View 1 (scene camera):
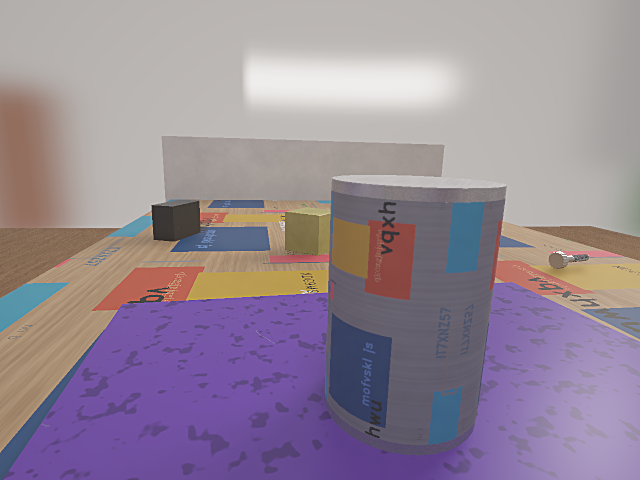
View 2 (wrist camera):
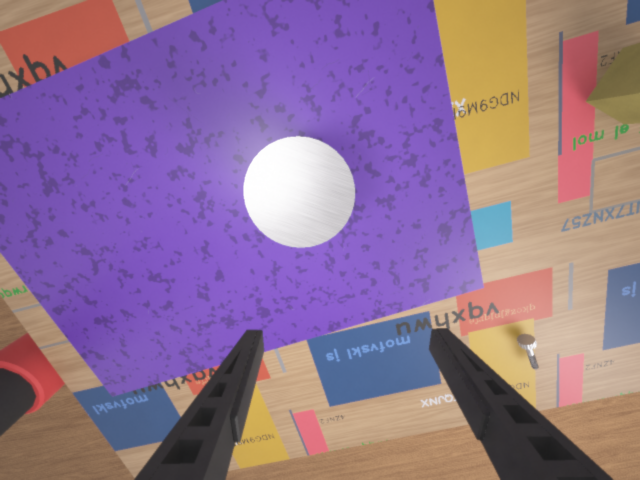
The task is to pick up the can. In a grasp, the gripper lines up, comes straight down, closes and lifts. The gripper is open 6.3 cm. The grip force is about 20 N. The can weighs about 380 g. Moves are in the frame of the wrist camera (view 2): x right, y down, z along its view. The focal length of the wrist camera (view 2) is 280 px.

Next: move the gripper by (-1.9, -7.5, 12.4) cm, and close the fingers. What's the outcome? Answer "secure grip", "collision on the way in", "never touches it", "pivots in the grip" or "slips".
collision on the way in
